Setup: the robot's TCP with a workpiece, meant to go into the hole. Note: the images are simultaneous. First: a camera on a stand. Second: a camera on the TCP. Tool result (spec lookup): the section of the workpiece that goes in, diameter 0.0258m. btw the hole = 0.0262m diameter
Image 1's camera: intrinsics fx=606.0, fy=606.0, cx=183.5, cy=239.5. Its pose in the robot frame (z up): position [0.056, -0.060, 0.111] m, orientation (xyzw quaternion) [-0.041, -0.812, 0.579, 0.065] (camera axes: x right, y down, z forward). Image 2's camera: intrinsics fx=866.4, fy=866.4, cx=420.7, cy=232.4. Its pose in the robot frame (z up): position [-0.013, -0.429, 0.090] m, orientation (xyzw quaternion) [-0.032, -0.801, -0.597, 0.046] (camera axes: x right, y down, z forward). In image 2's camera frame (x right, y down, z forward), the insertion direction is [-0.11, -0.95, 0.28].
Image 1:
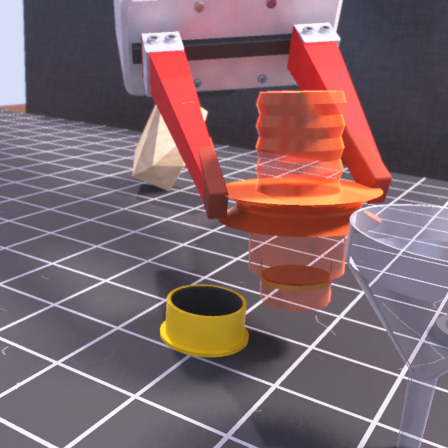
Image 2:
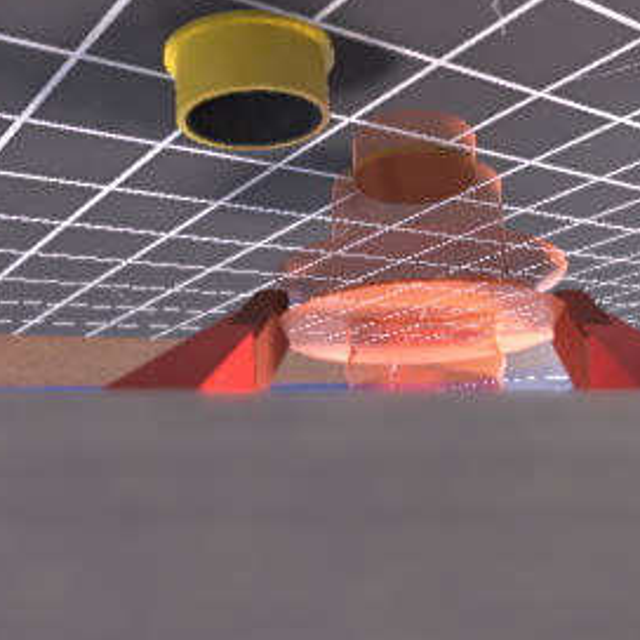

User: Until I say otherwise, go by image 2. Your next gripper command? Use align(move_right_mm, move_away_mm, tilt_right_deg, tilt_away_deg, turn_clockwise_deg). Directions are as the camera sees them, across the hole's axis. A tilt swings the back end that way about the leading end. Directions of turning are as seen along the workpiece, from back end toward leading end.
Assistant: align(-32.3, -6.8, 4, 5, 0)
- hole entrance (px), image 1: (206, 300)
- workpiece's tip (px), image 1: (294, 300)
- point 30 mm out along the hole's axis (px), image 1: (212, 225)
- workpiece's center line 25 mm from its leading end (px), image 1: (296, 235)
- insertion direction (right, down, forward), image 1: [-0.06, 0.94, 0.32]
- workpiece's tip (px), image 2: (413, 137)
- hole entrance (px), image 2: (254, 120)
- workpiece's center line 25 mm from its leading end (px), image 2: (418, 247)
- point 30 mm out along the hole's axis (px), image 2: (263, 262)
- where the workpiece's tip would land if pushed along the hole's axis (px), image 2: (411, 121)
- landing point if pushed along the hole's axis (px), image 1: (293, 308)

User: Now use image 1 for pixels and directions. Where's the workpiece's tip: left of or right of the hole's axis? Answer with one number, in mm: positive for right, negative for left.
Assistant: 33

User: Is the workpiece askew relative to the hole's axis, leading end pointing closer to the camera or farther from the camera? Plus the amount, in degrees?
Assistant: 4° closer

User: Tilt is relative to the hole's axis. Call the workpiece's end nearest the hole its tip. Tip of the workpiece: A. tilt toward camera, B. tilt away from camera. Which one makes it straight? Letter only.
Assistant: B

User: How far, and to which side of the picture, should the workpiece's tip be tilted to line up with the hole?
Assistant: 5° to the left

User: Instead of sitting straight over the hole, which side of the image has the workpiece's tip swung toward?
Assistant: Right
